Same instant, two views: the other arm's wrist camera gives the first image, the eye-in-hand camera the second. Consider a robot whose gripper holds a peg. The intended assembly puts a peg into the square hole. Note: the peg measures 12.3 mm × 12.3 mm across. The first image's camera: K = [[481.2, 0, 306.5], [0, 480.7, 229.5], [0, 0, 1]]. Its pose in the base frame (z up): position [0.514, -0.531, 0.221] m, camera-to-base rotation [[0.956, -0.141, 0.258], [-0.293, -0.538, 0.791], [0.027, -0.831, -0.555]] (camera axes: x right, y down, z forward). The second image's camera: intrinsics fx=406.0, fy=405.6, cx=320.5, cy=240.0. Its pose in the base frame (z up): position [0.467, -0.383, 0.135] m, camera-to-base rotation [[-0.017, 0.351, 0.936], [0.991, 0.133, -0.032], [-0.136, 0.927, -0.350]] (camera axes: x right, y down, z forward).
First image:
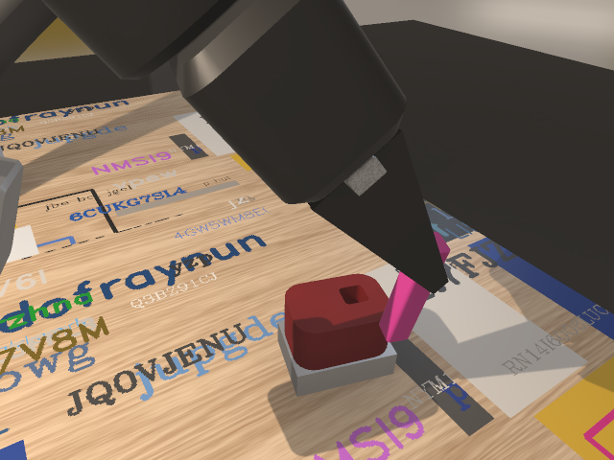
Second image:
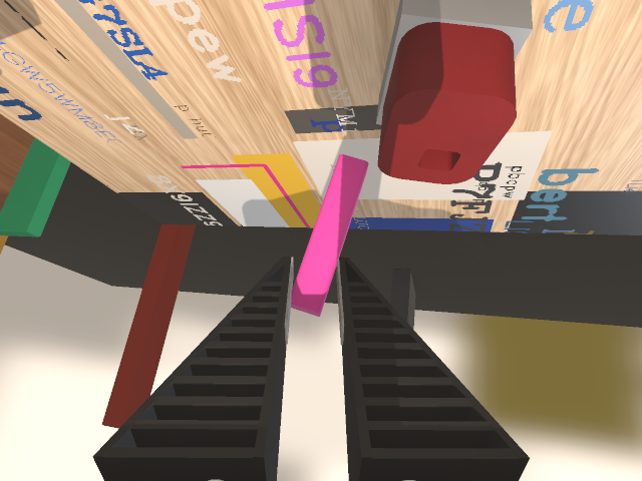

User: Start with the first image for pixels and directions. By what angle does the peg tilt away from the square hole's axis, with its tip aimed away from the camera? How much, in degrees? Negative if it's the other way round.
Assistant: +7

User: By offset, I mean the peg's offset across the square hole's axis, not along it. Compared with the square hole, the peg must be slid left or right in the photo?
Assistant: Left

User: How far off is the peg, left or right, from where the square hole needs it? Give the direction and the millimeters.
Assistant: 23.2 mm right

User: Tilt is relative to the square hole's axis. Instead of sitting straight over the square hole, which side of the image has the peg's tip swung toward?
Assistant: Left

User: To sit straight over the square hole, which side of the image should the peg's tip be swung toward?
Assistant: Right

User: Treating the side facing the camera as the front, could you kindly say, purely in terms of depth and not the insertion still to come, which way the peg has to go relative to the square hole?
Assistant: Toward the back
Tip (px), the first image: x=393, y=330
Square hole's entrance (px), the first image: x=353, y=294
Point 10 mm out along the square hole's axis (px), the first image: x=355, y=280
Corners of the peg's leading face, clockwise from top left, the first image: x=377, y=322, x=399, y=319, x=409, y=339, x=387, y=343
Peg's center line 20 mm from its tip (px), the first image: x=404, y=306
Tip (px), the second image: x=353, y=164
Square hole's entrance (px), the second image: x=438, y=160
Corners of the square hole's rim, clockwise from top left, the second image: x=425, y=148, x=462, y=153, x=450, y=171, x=416, y=167
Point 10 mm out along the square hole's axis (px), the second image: x=437, y=183
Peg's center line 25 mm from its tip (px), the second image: x=334, y=219
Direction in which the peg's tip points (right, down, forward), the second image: [0.31, -0.91, 0.28]
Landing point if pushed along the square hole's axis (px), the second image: x=353, y=161
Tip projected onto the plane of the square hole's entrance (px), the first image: x=393, y=333

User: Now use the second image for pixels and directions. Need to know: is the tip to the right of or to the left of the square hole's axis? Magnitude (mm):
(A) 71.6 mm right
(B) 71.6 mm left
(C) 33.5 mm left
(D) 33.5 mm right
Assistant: C

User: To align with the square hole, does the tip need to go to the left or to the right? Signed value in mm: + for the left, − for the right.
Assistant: -33.5
